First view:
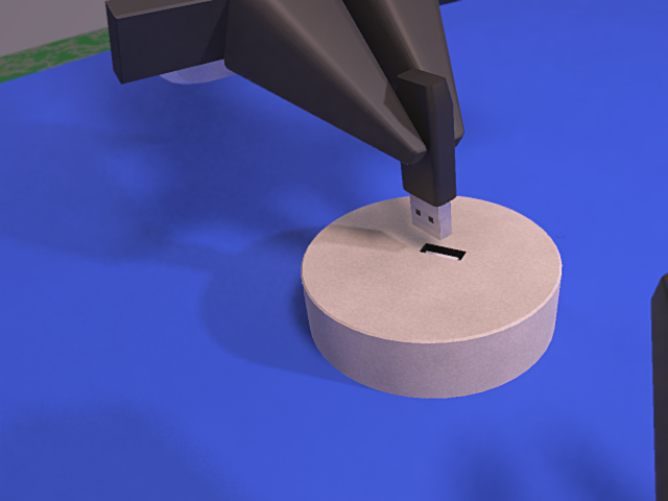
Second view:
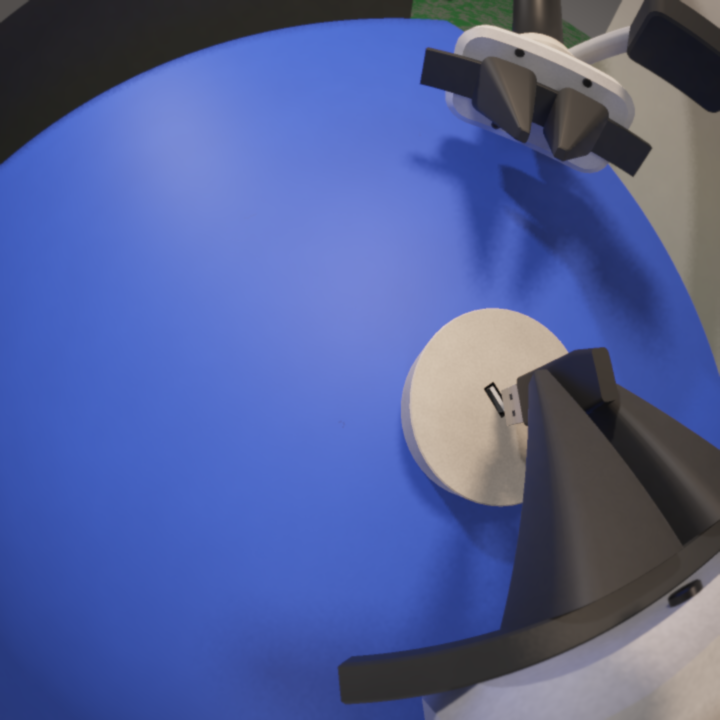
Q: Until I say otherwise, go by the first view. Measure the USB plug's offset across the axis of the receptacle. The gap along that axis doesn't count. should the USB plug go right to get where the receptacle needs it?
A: yes

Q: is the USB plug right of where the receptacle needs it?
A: no

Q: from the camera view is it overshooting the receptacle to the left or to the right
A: to the left

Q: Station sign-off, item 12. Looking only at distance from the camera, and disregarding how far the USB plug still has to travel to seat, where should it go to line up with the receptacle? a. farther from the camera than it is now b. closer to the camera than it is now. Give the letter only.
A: b

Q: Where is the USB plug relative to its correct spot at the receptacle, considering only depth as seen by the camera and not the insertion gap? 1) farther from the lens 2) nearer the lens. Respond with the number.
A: 1

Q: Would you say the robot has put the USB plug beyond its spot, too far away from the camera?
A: Yes

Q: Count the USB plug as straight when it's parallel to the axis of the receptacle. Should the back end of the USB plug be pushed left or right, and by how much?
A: Right, 2°

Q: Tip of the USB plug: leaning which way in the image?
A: Right

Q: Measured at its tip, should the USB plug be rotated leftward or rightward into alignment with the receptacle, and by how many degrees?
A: Leftward, 2°

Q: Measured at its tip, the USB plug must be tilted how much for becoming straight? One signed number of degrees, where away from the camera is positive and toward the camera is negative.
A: -4°

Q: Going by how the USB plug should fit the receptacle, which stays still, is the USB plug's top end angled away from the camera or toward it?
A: The top end is angled 4 degrees toward the camera.

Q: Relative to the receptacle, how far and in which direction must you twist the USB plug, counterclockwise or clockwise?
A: Twist it 25° counterclockwise.

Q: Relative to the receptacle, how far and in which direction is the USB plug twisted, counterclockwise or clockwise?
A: It's twisted 25° clockwise.

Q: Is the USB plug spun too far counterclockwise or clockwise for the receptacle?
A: Clockwise
